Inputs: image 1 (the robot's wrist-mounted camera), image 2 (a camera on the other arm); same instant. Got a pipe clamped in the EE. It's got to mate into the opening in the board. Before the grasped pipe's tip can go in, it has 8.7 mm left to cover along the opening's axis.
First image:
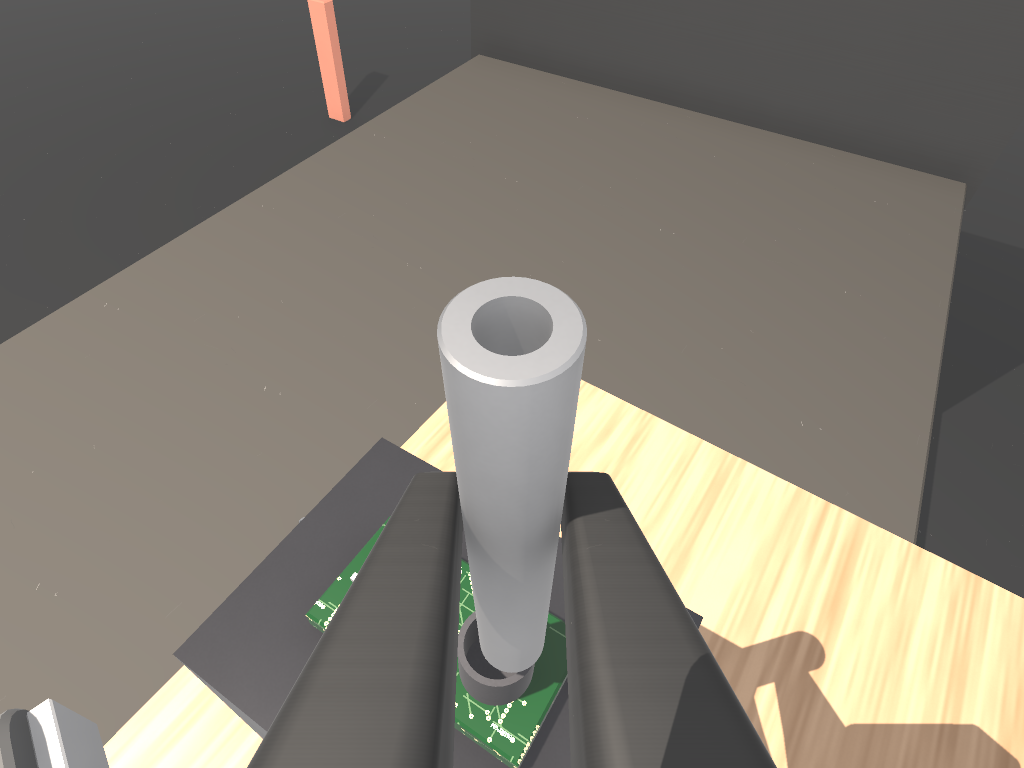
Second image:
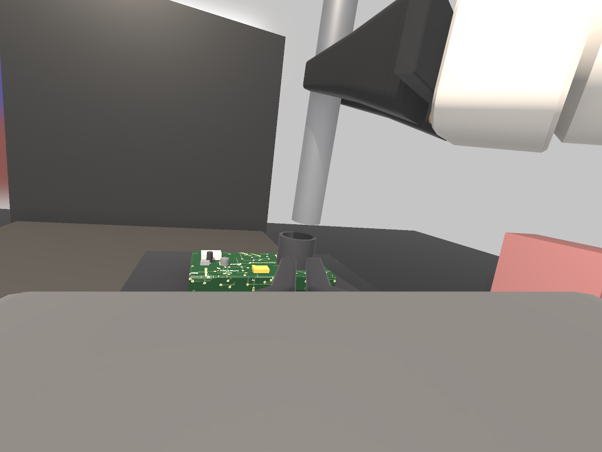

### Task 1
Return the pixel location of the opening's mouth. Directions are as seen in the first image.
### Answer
[497, 643]
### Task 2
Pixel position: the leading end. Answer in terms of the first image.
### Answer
[512, 638]
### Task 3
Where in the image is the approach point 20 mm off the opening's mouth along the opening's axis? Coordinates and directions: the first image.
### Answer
[498, 614]
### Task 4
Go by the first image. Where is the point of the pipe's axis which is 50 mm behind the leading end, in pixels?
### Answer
[512, 559]
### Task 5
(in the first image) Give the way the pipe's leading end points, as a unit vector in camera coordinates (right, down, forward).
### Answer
[0.00, 0.62, 0.79]
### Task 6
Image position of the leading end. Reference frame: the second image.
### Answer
[305, 220]
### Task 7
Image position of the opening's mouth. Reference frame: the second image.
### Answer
[297, 235]
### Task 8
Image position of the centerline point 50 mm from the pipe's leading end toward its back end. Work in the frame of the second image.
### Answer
[320, 129]
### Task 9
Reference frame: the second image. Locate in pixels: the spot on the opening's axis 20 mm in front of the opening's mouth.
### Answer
[302, 200]
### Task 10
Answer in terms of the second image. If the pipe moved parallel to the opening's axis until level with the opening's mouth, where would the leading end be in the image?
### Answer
[304, 235]
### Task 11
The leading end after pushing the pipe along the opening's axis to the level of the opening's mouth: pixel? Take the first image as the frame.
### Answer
[510, 650]
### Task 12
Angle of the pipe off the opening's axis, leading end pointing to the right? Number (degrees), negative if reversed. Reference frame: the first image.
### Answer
2
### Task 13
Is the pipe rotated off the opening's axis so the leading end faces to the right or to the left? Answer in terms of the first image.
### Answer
Right
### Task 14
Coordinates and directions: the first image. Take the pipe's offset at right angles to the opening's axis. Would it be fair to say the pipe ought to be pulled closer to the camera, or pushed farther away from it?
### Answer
pushed
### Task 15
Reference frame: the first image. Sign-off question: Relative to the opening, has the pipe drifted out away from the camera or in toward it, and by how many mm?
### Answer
In toward the camera, 1.3 mm
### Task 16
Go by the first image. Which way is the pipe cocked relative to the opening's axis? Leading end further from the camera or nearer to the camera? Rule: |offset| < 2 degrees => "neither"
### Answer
Further
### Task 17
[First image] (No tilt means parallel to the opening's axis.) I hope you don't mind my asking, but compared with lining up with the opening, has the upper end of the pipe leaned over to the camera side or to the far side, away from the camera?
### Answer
Camera side
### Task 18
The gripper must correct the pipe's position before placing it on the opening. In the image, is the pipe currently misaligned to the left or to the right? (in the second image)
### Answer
To the right
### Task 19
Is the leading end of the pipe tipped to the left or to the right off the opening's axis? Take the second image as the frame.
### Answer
Left
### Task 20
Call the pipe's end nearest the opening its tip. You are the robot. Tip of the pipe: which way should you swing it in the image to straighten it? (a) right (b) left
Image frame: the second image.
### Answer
a
